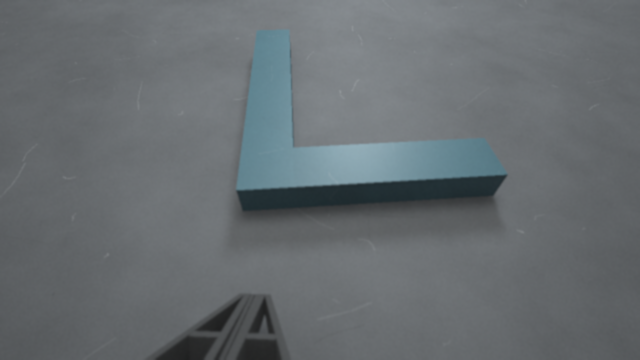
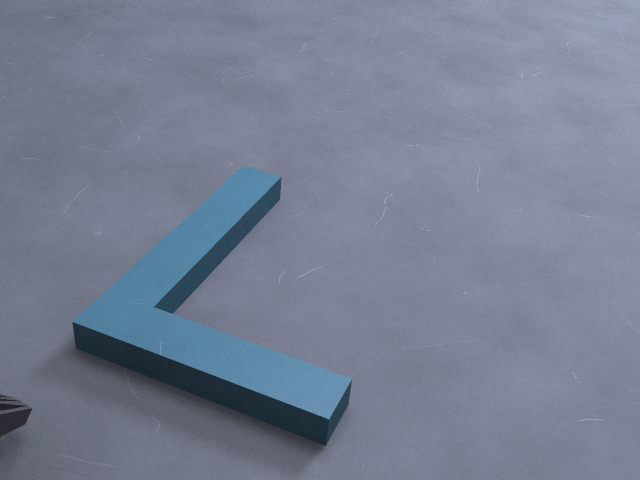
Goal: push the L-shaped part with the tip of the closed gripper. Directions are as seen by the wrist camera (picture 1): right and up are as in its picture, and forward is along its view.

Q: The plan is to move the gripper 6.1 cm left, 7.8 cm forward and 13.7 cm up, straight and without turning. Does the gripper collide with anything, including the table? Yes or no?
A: No
